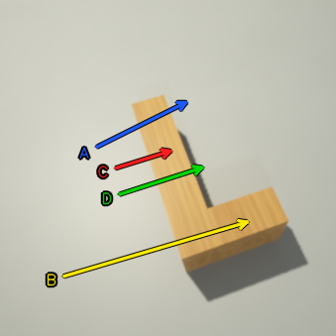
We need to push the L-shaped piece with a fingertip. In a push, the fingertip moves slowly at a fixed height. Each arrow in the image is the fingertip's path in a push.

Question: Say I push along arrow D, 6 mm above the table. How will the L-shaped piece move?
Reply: It slides, and turns clockwise by about 40° (seen from above).

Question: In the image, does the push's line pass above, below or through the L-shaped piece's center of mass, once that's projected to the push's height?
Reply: Above it

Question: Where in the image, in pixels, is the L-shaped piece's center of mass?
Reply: (192, 190)

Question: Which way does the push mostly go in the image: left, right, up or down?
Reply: right

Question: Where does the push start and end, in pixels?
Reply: From (119, 194) to (202, 167)
